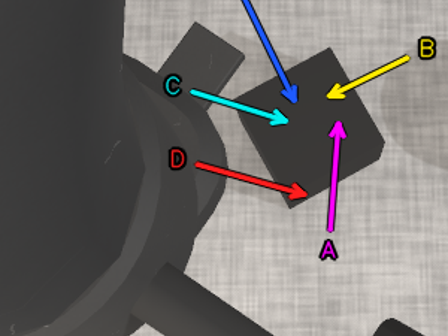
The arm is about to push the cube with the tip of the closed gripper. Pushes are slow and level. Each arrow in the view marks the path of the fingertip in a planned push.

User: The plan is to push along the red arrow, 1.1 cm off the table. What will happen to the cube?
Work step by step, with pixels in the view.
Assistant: The push goes from (197, 164) to (304, 194).
In the view, it goes mostly right.
The center of mass is at (309, 130). Projected to the push's height, it's at (309, 135).
The push's line passes below the center of mass.
Pushing right, below the center of mass, turns it counterclockwise.
Answer: It slides, and turns counterclockwise by about 30° (seen from above).
